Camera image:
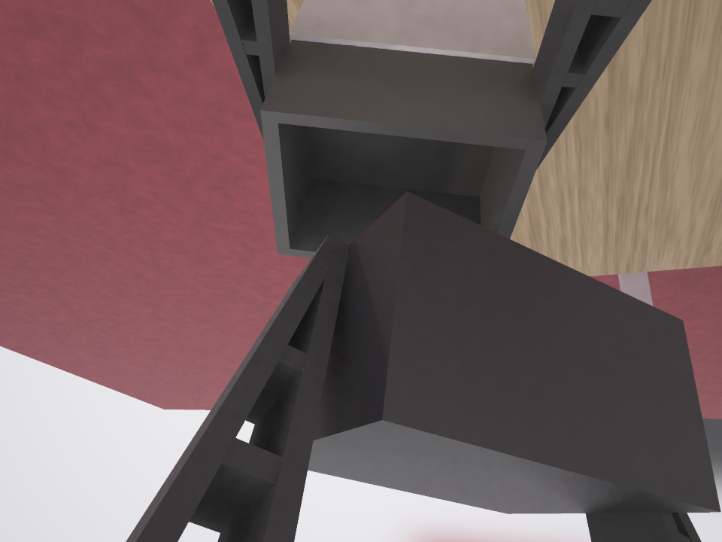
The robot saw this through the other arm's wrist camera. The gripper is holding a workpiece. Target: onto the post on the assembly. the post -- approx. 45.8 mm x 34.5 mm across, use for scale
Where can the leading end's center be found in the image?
(471, 308)
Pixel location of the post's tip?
(392, 205)
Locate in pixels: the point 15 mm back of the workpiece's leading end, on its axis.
(468, 400)
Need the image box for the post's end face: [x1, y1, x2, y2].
[260, 110, 547, 279]
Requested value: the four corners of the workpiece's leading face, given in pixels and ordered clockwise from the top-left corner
(289, 299), (407, 189), (682, 318), (506, 374)
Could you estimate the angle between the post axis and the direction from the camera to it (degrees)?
42
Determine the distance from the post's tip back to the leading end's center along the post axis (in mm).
20
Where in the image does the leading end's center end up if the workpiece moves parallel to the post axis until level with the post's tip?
(469, 222)
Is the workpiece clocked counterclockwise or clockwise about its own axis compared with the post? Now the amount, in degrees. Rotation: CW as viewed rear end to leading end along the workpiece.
27 deg clockwise
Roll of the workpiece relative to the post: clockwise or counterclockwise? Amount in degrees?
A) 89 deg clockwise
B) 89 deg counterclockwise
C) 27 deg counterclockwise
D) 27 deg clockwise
D
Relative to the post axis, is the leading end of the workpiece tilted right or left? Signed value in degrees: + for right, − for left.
1
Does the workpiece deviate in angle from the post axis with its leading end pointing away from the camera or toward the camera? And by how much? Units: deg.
11 deg toward
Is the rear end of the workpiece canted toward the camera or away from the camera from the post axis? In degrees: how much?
11 deg away
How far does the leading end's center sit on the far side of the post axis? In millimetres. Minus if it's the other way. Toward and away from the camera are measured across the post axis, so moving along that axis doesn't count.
4
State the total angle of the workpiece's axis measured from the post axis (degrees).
11
